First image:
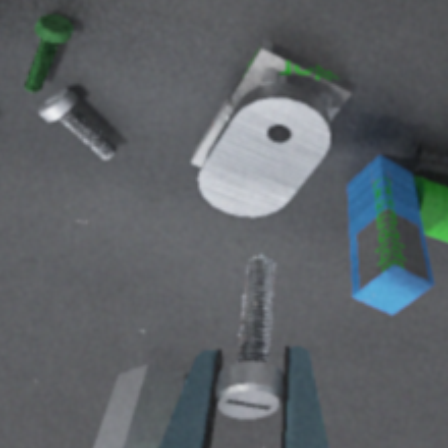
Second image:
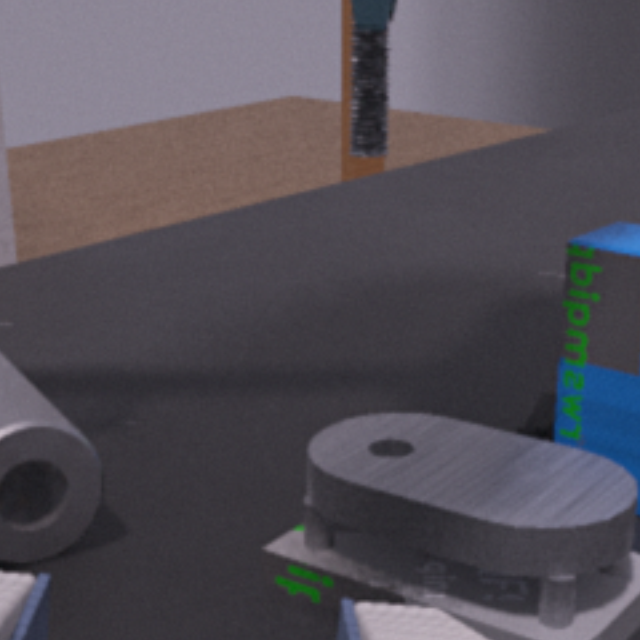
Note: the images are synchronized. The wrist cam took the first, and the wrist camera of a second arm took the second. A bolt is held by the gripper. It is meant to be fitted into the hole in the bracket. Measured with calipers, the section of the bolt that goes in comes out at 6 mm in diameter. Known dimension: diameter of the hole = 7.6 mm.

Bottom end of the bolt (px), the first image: [261, 263]
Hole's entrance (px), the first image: [279, 133]
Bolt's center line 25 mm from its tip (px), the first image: [249, 393]
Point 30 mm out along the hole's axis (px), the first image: [269, 213]
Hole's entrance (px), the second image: [391, 448]
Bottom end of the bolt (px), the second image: [368, 154]
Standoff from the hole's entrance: 46.7 mm
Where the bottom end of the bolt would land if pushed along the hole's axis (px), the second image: [366, 446]
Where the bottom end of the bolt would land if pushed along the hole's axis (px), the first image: [279, 123]
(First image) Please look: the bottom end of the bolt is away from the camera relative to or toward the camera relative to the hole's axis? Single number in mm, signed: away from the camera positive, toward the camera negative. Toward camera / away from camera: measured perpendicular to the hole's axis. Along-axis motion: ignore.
-3.9
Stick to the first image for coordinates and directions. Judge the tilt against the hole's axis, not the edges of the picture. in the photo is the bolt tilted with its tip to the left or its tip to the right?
left
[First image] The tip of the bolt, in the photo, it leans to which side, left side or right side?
left
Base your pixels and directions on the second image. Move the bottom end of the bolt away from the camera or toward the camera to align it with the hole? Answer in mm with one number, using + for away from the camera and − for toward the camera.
-0.5
